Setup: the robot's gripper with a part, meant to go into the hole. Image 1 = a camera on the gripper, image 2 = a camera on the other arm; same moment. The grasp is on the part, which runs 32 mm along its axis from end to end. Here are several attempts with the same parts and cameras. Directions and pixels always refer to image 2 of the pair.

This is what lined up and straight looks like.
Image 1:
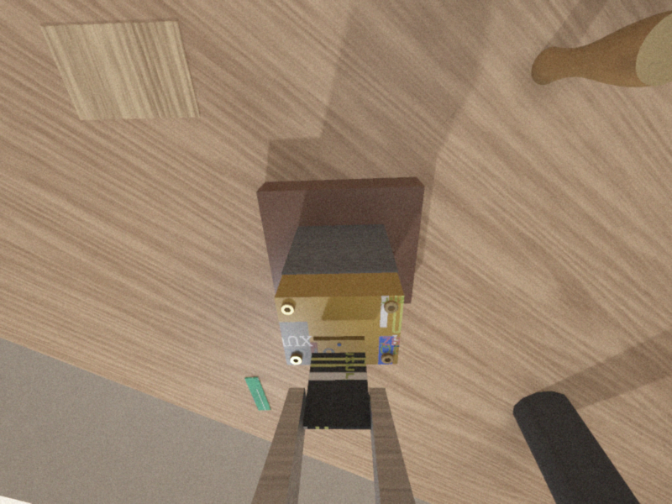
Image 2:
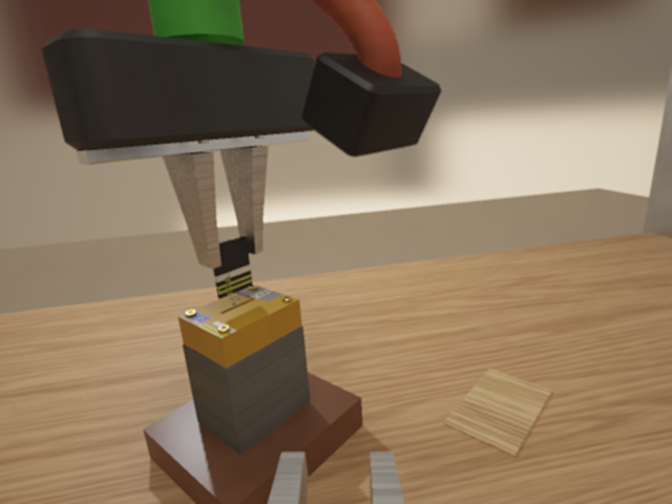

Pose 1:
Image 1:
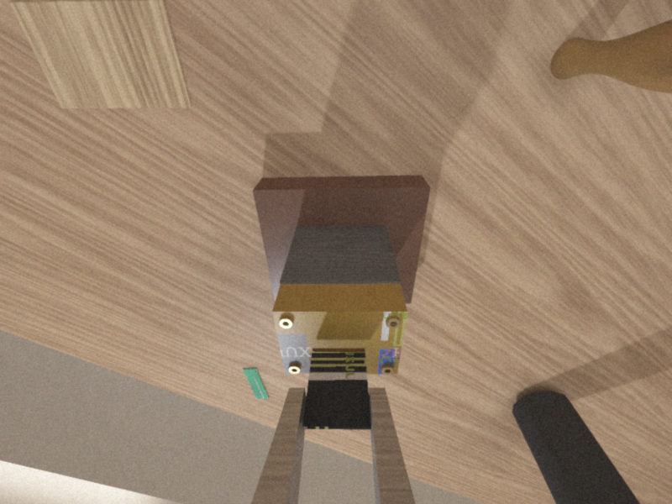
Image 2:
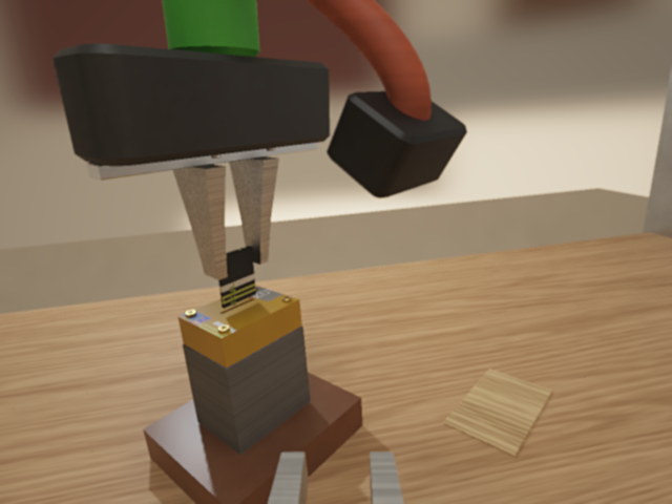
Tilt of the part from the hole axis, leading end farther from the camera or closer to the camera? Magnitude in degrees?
3.4° farther
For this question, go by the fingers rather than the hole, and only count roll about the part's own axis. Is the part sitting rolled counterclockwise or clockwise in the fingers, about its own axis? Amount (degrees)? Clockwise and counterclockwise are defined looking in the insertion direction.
0.0°
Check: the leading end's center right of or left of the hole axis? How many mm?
1 mm right
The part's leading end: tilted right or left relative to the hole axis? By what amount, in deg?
2.0° left
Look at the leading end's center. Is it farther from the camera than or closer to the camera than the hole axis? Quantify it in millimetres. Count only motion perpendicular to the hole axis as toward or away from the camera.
2 mm closer
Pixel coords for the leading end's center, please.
[239, 300]

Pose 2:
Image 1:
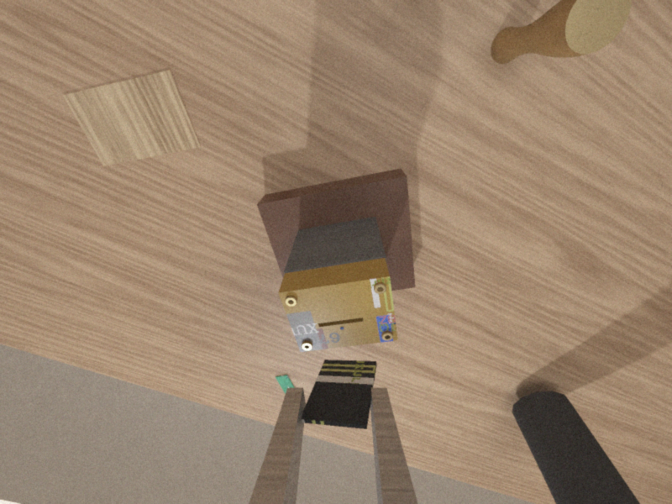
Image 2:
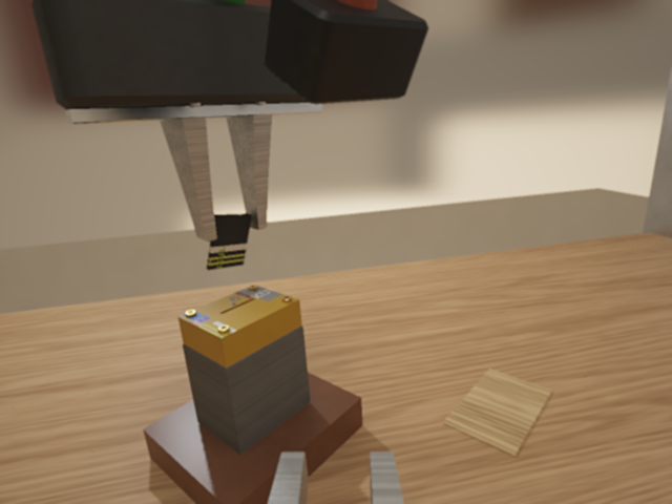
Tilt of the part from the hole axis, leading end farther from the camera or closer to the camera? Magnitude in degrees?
5.5° farther
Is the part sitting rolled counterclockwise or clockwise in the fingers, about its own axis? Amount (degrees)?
7.4° counterclockwise
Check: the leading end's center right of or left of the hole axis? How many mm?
4 mm left
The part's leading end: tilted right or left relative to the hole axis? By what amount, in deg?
15.7° left
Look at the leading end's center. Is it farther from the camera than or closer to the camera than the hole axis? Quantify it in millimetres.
3 mm closer
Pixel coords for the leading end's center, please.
[225, 267]

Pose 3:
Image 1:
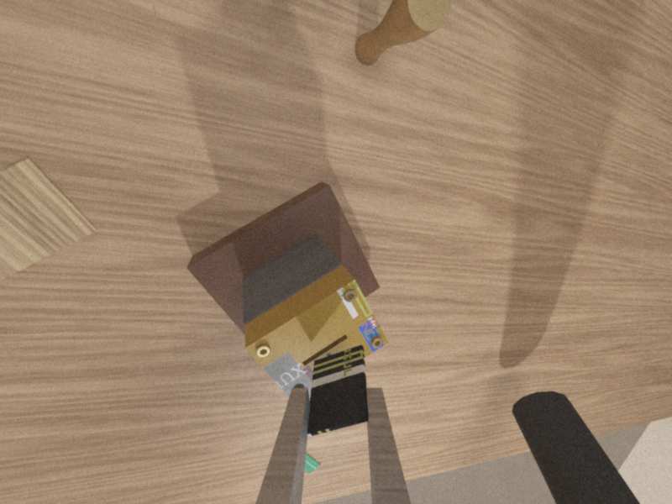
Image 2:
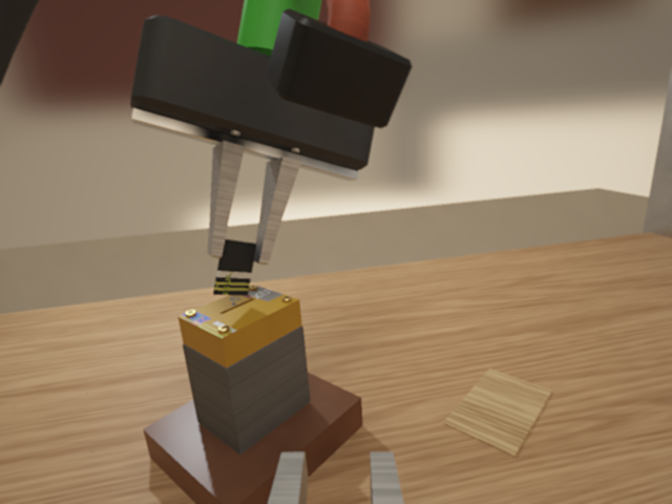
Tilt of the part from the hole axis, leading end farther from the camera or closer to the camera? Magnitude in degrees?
11.9° closer
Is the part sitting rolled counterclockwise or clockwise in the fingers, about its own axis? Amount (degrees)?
25.3° counterclockwise
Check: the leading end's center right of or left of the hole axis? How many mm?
3 mm left
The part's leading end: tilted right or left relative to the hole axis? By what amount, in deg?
17.9° left
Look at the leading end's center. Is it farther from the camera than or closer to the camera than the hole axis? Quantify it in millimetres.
5 mm closer
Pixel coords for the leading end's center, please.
[231, 294]

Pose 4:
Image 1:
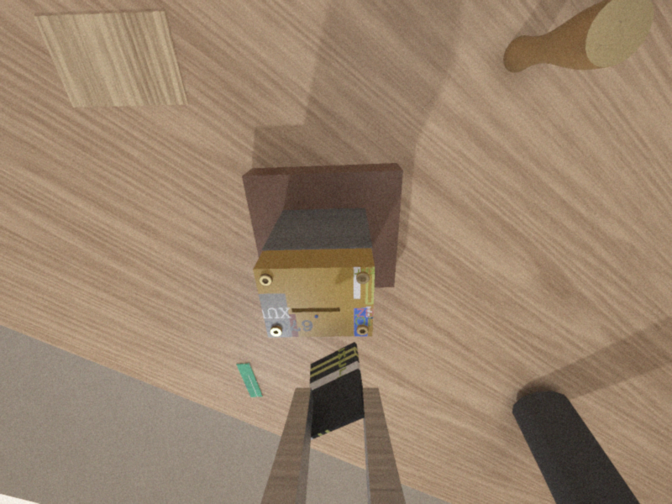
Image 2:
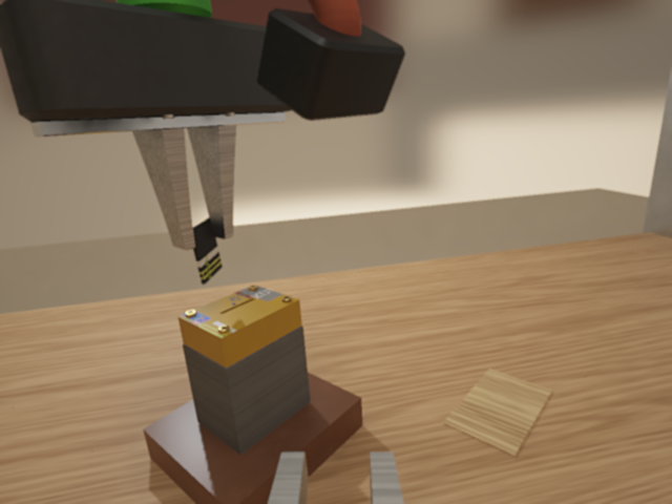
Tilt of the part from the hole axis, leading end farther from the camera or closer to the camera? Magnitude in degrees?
2.0° farther
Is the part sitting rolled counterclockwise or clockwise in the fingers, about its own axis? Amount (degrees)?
31.8° counterclockwise
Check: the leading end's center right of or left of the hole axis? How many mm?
12 mm left
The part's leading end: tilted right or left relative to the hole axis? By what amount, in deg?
3.3° right
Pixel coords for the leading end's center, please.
[212, 275]

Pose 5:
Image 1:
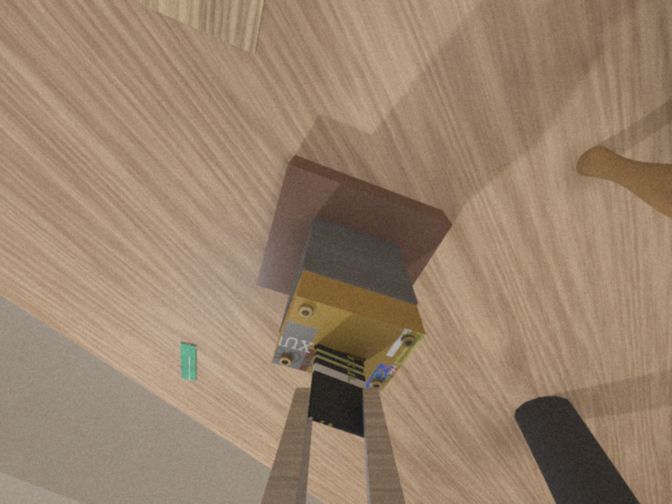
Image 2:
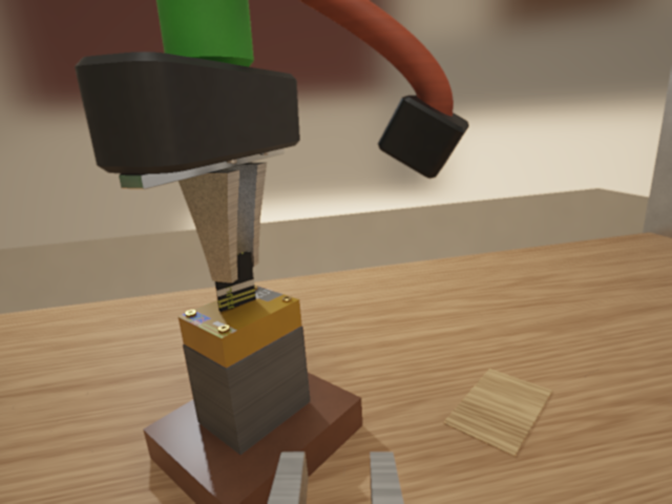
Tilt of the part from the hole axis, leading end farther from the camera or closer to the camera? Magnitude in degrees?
1.8° farther
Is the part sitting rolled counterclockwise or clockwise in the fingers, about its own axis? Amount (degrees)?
31.4° clockwise
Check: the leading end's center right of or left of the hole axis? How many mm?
0 mm
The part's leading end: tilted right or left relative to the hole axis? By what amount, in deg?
1.1° left
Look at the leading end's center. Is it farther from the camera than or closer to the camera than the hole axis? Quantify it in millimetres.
0 mm
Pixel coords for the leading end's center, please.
[237, 305]
